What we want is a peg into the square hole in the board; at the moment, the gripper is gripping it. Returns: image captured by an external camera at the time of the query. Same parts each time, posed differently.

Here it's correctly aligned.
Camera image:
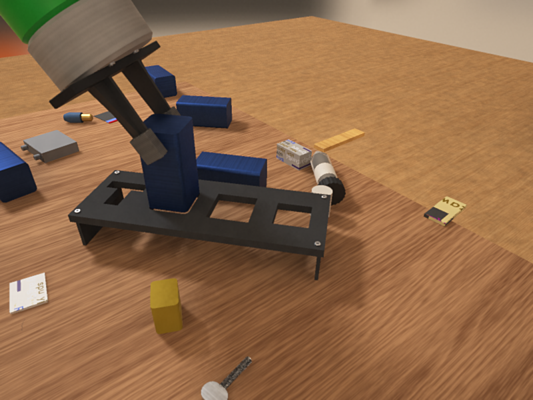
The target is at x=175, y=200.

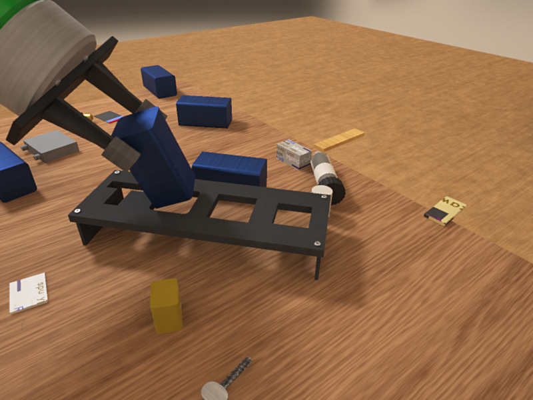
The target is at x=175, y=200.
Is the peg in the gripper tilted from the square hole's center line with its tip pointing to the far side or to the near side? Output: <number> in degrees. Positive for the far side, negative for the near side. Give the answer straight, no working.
3.3
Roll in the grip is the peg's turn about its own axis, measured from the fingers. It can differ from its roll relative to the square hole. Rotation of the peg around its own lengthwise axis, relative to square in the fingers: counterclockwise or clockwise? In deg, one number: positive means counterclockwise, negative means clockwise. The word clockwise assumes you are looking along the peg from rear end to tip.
16.2
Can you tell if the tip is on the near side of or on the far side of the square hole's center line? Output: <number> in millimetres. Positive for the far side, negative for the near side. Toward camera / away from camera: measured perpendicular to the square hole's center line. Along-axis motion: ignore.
2
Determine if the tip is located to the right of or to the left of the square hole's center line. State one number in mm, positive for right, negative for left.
1

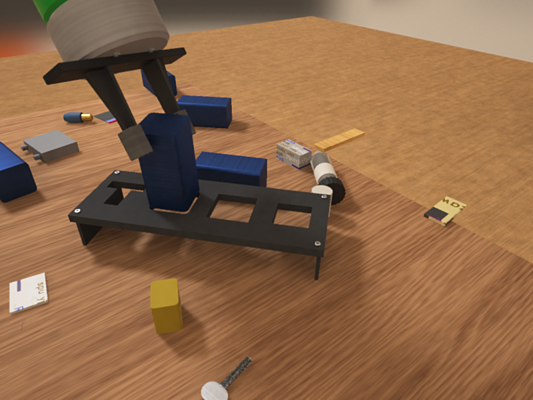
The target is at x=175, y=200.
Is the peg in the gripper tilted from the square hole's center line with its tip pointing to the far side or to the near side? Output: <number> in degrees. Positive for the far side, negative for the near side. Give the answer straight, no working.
3.3
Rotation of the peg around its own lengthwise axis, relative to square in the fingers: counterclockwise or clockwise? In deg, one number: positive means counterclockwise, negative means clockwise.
16.5
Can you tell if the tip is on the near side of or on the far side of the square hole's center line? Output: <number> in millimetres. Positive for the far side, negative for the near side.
0
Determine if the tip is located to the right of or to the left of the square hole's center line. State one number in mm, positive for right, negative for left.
0

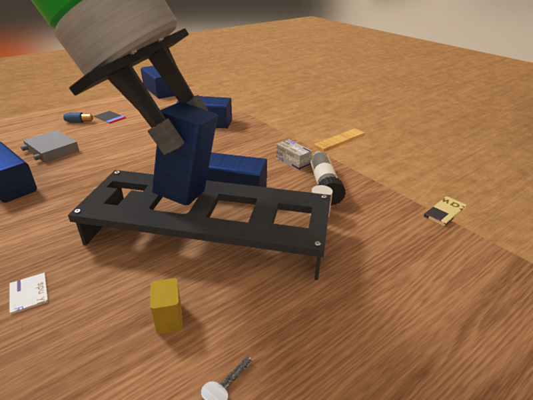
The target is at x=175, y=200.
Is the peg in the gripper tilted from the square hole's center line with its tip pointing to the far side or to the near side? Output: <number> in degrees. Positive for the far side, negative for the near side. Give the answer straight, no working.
0.0
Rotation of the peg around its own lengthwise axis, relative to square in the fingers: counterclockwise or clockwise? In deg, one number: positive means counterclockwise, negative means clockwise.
-1.1
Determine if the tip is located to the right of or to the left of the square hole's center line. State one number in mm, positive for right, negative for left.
4

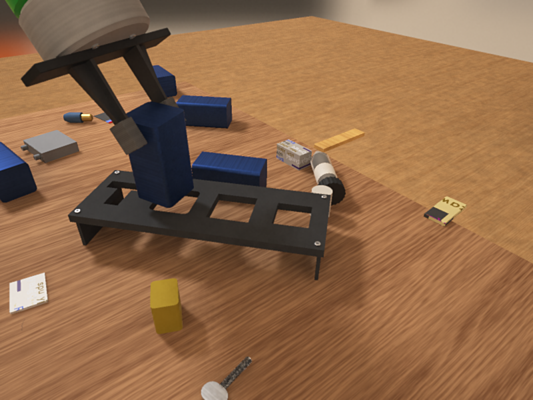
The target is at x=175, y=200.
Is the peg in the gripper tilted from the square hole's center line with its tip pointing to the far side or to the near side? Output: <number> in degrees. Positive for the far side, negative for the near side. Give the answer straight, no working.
3.2
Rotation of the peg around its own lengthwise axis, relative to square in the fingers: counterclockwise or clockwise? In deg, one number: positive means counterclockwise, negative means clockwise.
-0.9
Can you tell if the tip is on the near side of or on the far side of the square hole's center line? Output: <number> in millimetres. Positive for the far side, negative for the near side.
-5
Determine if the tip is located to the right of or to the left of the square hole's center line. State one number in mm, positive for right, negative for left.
-6

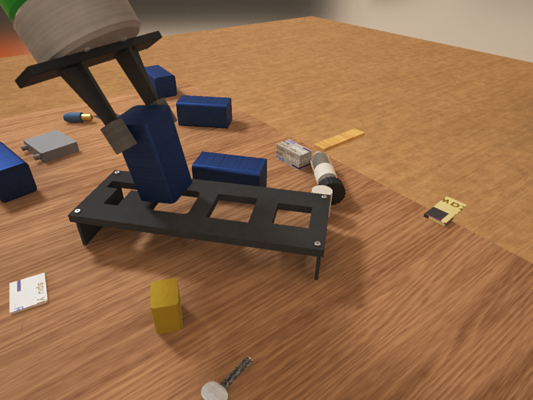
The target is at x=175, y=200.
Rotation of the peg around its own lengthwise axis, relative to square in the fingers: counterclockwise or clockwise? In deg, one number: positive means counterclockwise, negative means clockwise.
6.5
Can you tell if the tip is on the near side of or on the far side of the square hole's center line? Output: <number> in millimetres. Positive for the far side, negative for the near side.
3
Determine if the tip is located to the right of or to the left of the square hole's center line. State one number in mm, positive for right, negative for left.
-5

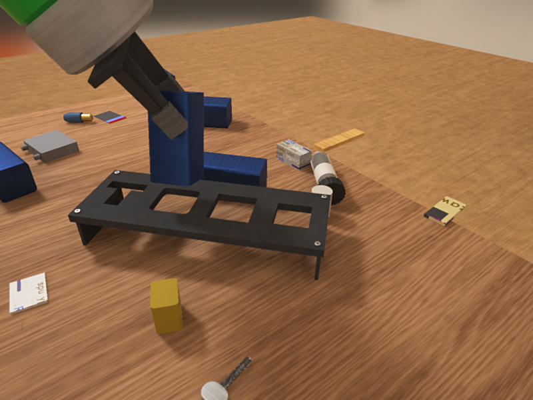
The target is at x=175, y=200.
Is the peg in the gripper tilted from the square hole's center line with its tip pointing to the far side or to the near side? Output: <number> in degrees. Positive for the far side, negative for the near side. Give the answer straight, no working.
-16.3
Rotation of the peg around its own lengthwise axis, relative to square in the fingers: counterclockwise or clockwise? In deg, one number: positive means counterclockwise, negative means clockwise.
-24.3
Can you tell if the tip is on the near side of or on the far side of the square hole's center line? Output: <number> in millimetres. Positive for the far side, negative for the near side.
-4
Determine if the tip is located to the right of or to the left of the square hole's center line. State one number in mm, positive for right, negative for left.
4

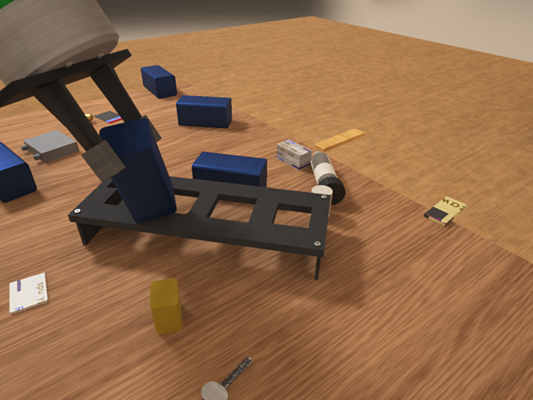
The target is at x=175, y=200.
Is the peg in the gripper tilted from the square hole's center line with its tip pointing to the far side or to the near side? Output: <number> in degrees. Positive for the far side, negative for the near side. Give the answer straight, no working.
14.4
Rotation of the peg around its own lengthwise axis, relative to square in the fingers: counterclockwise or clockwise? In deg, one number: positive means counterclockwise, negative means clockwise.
26.2
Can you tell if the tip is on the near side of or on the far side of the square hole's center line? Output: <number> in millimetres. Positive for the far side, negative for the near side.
-10
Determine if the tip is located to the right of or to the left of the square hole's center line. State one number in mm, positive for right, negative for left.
-17
